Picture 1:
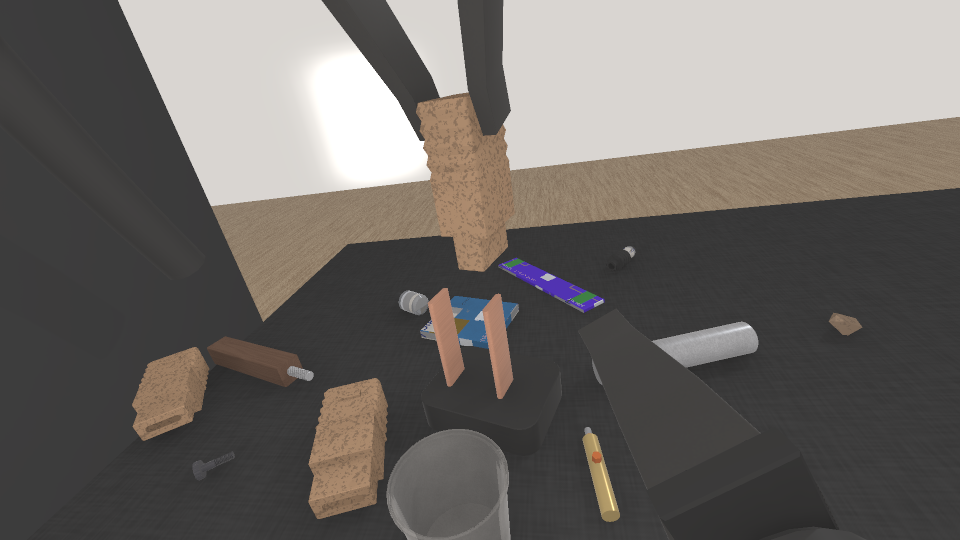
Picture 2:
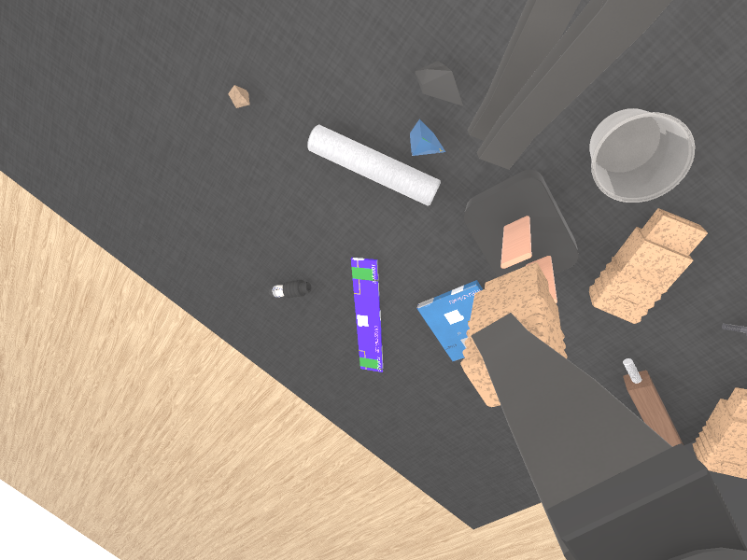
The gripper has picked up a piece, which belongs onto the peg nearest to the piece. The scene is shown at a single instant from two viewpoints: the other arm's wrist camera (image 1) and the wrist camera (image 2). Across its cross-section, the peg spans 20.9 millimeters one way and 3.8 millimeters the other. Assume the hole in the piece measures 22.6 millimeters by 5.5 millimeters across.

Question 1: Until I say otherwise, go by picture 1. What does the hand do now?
It's lined up and straight, so push it straight on.
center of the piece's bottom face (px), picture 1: [484, 257]
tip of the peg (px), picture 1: [491, 302]
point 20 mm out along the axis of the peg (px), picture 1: [487, 272]
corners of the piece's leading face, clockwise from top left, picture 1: [458, 269], [484, 245], [508, 246], [484, 272]
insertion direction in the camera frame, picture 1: [0.15, 0.89, 0.43]
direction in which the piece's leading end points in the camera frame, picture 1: [0.14, 0.89, 0.43]
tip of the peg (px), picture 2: [515, 260]
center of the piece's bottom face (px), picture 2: [515, 282]
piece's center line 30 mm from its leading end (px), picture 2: [515, 310]
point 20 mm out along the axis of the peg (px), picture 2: [515, 275]
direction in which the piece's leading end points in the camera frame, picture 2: [0.29, -0.48, 0.83]
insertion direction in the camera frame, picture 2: [0.29, -0.49, 0.83]
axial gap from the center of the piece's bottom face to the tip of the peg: 29 mm
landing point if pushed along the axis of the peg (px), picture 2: [516, 260]
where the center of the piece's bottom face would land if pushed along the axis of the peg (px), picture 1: [491, 302]
